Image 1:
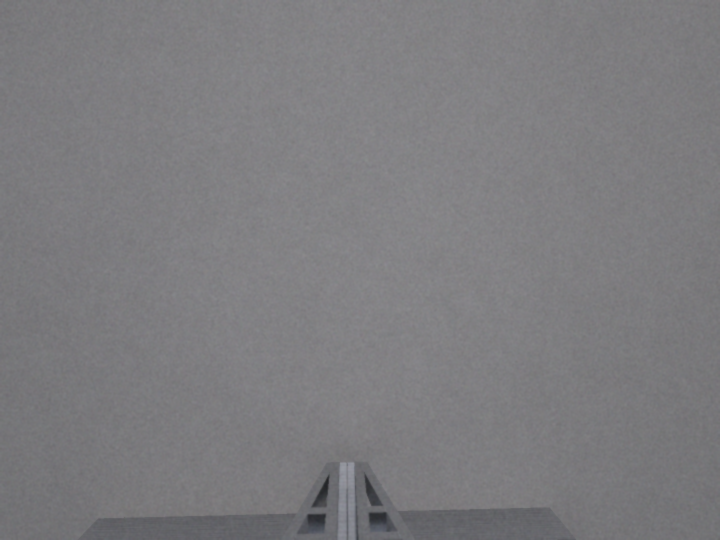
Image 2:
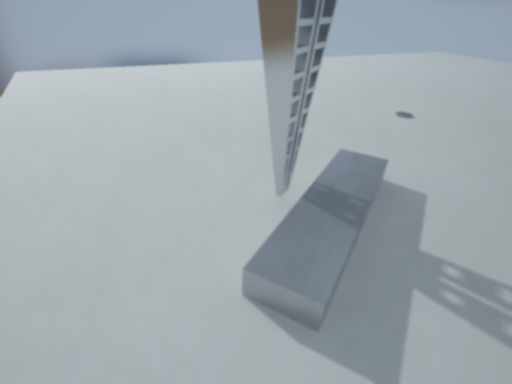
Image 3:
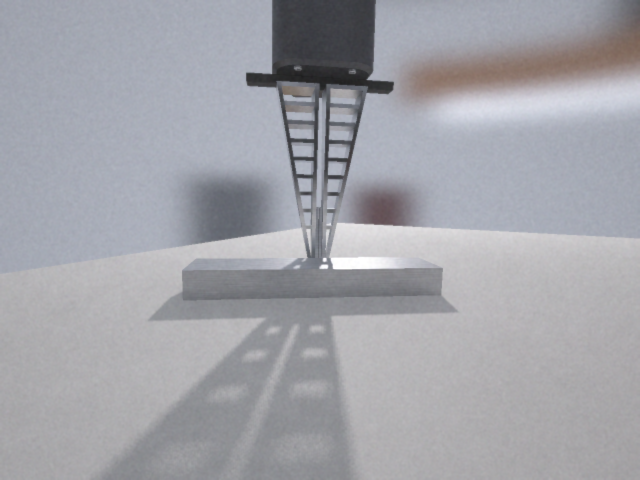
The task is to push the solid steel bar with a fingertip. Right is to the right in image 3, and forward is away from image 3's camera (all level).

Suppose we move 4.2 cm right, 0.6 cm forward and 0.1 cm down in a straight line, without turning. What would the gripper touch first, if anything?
Nothing
